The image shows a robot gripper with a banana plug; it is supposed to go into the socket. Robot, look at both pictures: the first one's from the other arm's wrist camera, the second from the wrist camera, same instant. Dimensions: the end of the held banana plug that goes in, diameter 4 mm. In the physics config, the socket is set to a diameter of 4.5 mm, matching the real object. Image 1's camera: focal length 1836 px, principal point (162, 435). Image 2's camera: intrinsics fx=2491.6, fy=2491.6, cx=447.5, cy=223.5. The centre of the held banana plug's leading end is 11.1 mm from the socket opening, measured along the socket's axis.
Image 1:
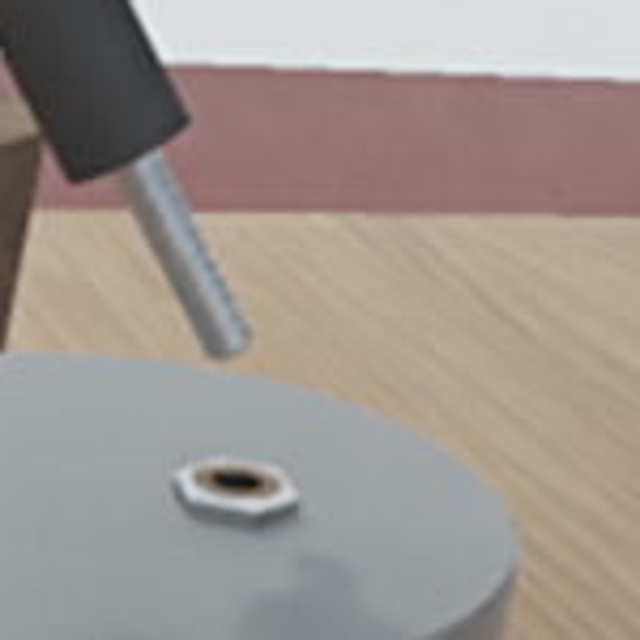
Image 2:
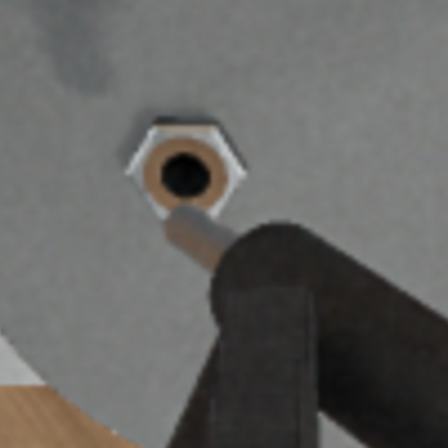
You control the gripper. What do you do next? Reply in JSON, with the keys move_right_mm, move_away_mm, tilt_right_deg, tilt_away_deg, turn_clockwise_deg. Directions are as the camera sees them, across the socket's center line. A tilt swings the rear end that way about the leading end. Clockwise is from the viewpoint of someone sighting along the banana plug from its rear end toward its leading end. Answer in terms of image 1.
{"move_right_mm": 1.5, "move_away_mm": 0.3, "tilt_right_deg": 32, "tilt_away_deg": 1, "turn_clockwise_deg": 0}
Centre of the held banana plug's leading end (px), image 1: (232, 352)
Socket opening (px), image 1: (237, 481)
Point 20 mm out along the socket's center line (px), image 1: (263, 244)
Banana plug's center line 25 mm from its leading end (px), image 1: (87, 69)
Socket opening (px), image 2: (185, 175)
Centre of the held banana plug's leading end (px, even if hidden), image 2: (182, 224)
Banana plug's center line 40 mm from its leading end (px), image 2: (402, 379)
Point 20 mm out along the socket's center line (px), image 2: (150, 277)
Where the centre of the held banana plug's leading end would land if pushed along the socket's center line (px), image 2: (200, 170)
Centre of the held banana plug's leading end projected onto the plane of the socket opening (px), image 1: (219, 480)
